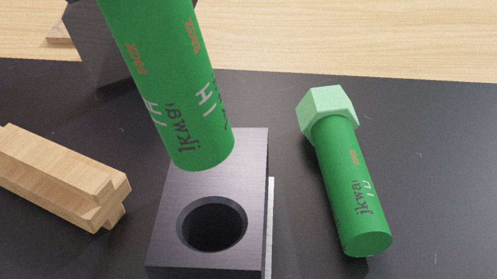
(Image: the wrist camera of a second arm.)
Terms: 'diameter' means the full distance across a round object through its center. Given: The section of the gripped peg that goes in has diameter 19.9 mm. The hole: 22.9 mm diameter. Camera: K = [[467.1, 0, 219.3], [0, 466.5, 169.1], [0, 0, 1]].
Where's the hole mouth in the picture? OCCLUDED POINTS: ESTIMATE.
[211, 223]
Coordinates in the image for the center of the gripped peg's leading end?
[202, 146]
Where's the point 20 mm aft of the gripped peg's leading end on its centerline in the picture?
[182, 95]
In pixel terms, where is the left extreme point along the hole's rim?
[180, 227]
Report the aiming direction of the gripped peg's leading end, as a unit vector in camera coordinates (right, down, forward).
[0.24, 0.65, 0.72]
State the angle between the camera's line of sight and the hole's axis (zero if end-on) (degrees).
39
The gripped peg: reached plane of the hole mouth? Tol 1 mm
no
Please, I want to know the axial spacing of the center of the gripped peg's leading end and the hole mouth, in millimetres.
41.1
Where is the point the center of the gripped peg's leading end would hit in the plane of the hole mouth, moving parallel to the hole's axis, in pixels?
[214, 230]
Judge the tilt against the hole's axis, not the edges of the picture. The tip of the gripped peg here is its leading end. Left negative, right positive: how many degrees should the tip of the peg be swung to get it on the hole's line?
-9°
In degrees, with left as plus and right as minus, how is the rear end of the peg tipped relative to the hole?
+9°
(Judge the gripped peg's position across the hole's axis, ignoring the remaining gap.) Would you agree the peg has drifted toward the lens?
Yes
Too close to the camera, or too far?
Too close.
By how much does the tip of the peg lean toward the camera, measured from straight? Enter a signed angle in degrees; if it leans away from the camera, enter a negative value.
-2°
